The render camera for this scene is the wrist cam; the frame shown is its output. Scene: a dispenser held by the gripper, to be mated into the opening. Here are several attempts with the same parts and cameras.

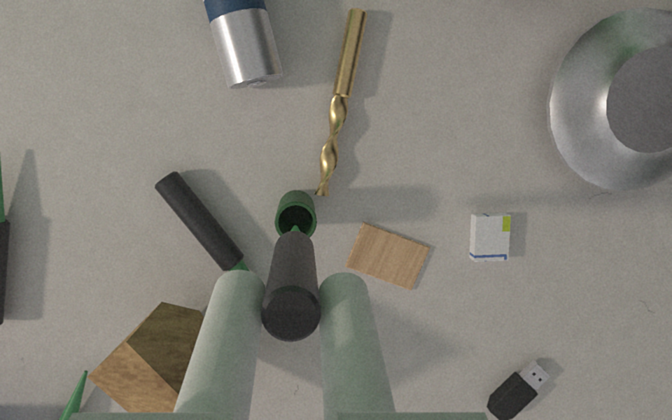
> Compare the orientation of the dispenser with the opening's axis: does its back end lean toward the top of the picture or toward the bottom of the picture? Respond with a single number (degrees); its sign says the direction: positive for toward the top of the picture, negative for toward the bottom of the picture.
0

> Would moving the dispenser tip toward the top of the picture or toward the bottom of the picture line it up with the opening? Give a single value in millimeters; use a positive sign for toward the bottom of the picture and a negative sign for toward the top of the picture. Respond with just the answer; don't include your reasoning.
0.0

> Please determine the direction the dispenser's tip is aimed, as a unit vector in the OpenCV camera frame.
[-0.07, -0.19, 0.98]

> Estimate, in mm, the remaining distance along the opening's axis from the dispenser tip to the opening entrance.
Unclear when looking along the axis: probably 0 to 13 mm. A side view would help.

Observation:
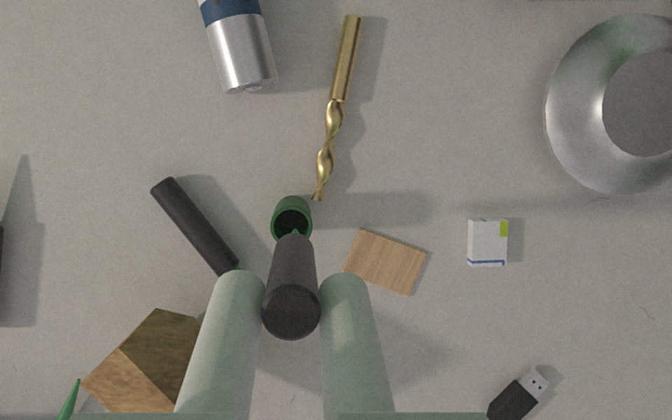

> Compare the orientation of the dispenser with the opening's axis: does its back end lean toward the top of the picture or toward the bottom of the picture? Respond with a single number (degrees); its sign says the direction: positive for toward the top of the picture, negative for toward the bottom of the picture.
0

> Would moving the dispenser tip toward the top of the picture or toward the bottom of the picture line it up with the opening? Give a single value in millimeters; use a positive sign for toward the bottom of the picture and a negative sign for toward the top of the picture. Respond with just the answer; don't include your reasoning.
-0.1

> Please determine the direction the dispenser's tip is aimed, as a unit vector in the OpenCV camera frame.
[-0.07, -0.17, 0.98]

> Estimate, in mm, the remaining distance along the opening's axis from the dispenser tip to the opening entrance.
Unclear when looking along the axis: probably 0 to 12 mm. A side view would help.

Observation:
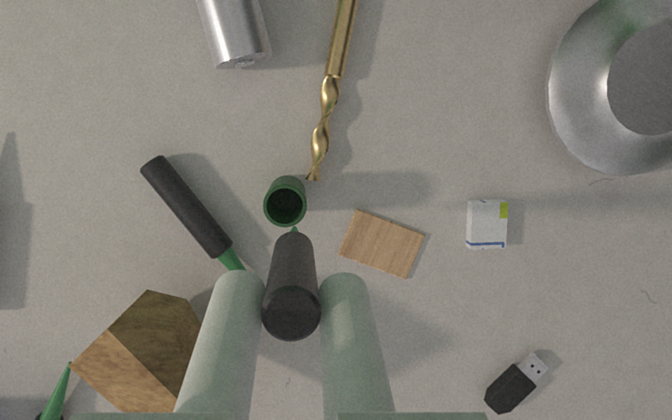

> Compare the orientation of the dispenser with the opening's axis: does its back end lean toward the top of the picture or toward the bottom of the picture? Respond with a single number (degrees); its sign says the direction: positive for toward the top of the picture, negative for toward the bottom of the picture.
0

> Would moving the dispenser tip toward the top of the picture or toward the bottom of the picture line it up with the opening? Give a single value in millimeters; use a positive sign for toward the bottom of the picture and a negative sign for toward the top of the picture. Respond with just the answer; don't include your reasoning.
-8.4

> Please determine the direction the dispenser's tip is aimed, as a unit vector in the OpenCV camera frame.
[-0.07, -0.18, 0.98]

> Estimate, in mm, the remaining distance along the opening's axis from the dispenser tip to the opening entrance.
Unclear when looking along the axis: probably 0 to 8 mm. A side view would help.

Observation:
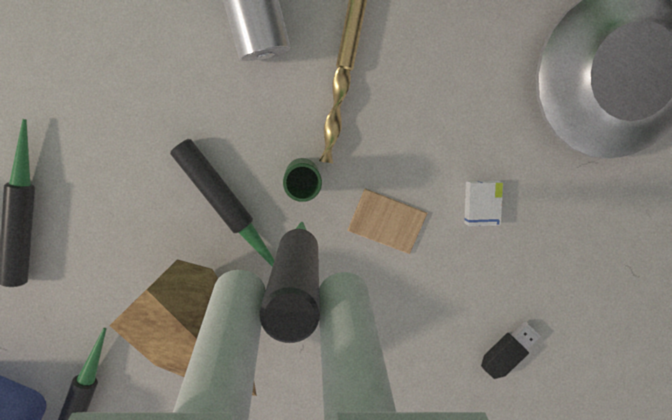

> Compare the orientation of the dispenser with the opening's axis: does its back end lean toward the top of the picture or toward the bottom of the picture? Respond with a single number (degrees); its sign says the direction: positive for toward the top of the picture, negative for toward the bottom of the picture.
-1

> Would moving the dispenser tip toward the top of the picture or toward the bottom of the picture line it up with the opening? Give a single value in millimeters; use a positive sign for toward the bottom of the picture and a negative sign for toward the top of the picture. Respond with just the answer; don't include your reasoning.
-13.6

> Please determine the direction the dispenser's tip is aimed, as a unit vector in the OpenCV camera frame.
[-0.04, -0.21, 0.98]

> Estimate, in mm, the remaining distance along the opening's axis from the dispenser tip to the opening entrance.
Unclear when looking along the axis: probably 10 to 32 mm. A side view would help.

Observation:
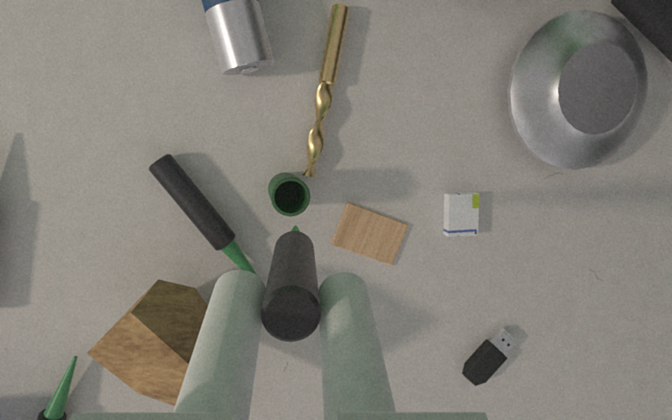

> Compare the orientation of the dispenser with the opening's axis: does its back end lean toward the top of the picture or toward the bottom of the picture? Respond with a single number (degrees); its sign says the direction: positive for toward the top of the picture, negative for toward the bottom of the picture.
-2

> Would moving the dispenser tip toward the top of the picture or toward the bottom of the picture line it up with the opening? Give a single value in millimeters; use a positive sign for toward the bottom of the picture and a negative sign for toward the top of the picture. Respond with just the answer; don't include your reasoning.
-9.6

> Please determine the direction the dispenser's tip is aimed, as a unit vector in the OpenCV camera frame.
[-0.07, -0.19, 0.98]

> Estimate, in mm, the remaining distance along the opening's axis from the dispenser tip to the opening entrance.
Unclear when looking along the axis: probably 7 to 29 mm. A side view would help.

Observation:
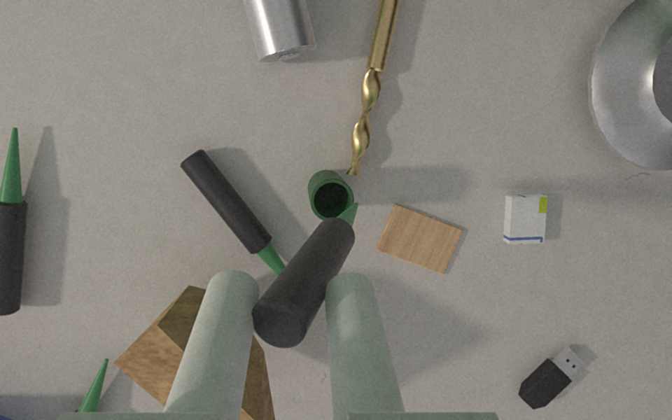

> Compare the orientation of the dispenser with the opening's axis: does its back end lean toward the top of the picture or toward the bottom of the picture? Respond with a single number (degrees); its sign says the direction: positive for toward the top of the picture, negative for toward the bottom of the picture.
-8

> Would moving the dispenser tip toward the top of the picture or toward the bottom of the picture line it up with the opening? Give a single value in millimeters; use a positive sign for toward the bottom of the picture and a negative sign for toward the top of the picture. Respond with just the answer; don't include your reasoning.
-0.5

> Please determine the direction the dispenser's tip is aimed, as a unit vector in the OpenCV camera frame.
[0.25, -0.32, 0.91]

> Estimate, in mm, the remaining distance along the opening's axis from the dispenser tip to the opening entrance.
Unclear when looking along the axis: probably 0 to 10 mm. A side view would help.

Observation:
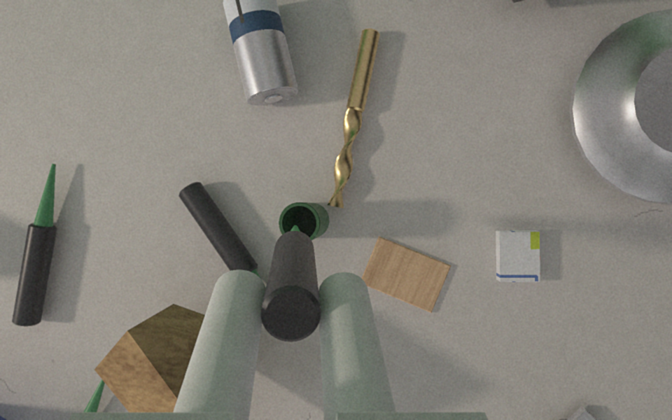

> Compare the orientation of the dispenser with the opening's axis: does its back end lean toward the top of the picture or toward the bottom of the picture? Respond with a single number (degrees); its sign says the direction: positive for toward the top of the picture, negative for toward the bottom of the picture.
-10

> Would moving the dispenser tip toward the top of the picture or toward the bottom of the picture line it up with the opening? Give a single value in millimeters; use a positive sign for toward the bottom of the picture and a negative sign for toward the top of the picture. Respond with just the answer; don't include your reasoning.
-1.3

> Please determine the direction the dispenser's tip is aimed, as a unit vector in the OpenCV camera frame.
[-0.07, -0.19, 0.98]

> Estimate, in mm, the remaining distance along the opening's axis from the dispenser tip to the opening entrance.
Unclear when looking along the axis: probably 0 to 14 mm. A side view would help.

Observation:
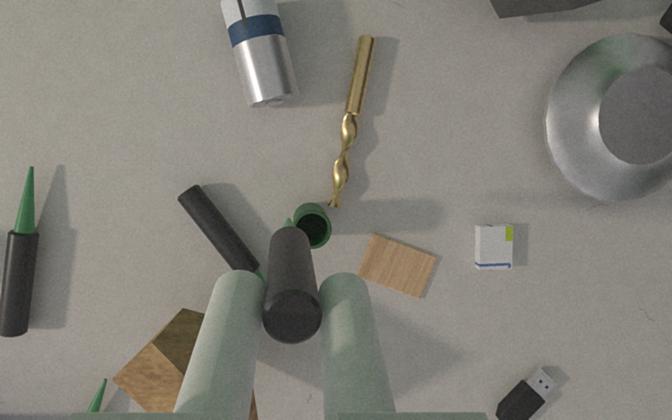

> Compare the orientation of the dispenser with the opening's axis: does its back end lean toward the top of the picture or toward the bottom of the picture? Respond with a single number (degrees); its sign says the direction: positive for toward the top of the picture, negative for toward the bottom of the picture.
-7

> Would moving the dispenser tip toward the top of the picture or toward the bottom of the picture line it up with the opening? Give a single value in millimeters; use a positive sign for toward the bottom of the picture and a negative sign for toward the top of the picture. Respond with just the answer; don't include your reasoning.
7.8

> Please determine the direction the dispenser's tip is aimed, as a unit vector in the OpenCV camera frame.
[-0.10, -0.23, 0.97]

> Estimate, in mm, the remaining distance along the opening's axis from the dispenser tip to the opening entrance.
Unclear when looking along the axis: probably 4 to 25 mm. A side view would help.
